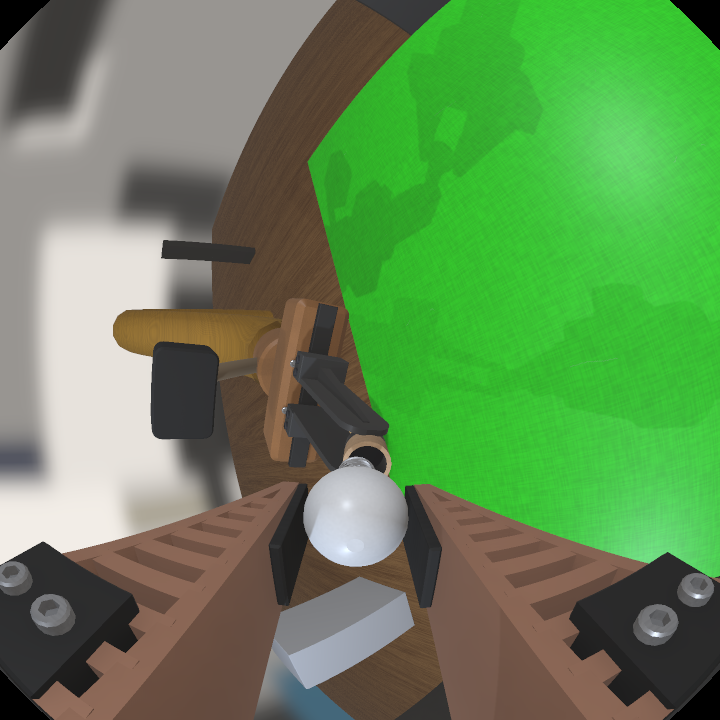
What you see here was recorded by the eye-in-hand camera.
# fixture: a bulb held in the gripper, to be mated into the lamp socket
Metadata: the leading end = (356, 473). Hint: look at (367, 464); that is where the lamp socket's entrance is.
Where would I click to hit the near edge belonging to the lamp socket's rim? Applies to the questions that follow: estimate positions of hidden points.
(366, 445)
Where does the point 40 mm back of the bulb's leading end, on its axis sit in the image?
(355, 535)
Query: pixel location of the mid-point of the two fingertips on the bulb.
(356, 511)
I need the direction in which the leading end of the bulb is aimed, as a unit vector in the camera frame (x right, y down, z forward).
[0.00, 0.00, 1.00]
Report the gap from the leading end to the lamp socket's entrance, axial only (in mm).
8.4 mm
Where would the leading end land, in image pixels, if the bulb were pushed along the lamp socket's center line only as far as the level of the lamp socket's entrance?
(356, 465)
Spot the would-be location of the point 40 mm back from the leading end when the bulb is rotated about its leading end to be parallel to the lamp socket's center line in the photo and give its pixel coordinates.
(355, 535)
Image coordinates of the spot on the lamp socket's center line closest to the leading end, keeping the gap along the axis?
(367, 472)
